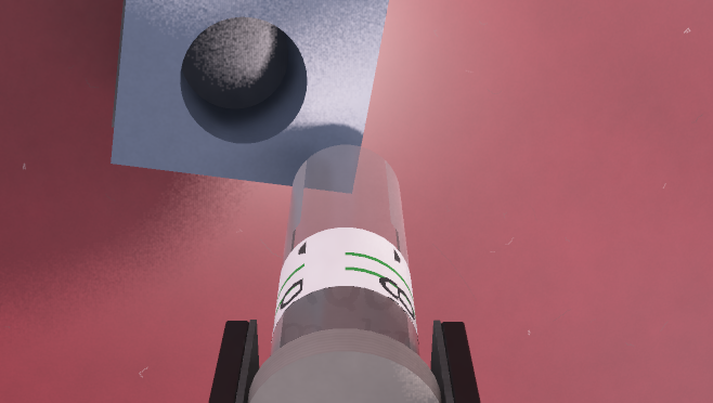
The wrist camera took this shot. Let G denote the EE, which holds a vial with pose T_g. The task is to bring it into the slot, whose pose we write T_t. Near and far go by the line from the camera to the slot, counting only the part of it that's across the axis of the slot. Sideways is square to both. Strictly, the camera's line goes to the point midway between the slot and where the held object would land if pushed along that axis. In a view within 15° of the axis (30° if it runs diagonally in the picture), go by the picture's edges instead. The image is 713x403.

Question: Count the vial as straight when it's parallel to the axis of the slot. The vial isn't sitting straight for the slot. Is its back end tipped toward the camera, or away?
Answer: Away
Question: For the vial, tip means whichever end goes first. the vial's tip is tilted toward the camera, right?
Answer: yes
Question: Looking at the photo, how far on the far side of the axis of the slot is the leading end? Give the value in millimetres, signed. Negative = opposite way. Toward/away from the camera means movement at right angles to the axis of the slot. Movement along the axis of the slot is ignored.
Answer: 26.8
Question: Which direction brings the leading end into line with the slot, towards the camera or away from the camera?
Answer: towards
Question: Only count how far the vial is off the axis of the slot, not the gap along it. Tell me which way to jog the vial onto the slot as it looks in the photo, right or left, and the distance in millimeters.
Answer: Left, 8.2 millimeters
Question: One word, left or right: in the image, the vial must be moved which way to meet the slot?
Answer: left
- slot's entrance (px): [244, 82]
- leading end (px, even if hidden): [345, 193]
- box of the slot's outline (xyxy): [180, 17, 307, 143]
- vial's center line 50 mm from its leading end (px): [345, 333]
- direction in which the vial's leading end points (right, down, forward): [0.00, -0.49, 0.87]
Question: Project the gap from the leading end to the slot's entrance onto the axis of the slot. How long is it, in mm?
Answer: Can't tell exactly from nearly end-on: roughly 2 to 21 mm. A side view would settle it.
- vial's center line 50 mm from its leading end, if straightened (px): [404, 295]
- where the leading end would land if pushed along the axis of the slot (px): [337, 179]
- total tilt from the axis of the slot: 12°
